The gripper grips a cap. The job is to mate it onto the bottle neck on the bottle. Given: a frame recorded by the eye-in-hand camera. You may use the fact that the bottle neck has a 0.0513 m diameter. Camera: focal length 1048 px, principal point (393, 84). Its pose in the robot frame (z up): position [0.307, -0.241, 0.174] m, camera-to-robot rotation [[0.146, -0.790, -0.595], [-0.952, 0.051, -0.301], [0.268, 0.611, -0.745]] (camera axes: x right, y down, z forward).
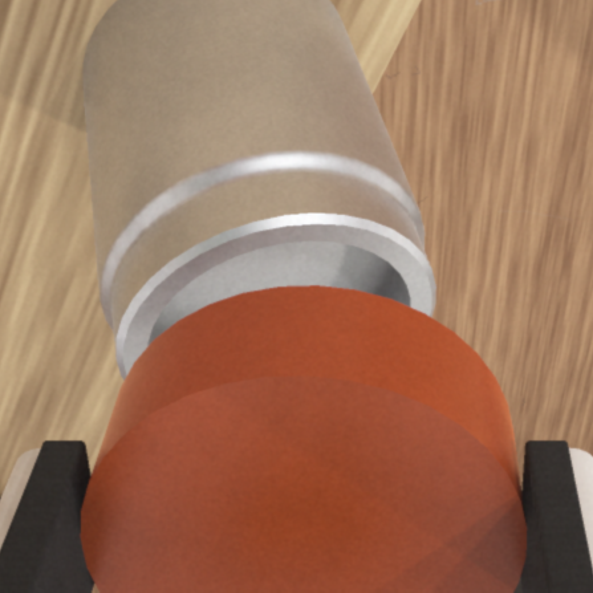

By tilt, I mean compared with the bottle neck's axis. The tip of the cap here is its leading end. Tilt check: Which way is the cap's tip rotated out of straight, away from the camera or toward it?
The tip is rotated 15° away from the camera.
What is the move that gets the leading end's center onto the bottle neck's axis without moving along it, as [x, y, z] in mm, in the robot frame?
[-5.0, -0.6, 0.0]
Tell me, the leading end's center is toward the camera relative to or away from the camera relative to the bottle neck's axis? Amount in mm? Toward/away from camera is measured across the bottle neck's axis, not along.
toward, 5.0 mm
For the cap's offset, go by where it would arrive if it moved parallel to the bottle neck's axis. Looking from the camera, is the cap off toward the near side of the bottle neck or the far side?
Near side
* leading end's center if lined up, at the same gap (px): (314, 465)
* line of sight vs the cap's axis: 45°
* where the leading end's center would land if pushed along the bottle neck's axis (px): (281, 314)
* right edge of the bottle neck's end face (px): (431, 294)
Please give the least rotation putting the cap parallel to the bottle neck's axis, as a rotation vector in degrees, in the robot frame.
[17, -11, 0]
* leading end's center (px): (313, 445)
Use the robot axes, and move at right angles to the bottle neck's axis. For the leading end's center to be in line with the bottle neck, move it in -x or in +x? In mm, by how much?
-x, 5.0 mm
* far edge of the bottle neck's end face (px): (304, 420)
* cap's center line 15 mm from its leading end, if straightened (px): (338, 547)
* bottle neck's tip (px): (283, 335)
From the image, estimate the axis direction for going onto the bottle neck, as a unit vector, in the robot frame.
[0.00, 0.00, -1.00]
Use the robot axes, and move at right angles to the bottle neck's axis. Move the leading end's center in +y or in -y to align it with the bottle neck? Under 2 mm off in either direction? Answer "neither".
neither
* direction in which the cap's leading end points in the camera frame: [0.00, -0.44, 0.90]
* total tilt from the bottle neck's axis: 20°
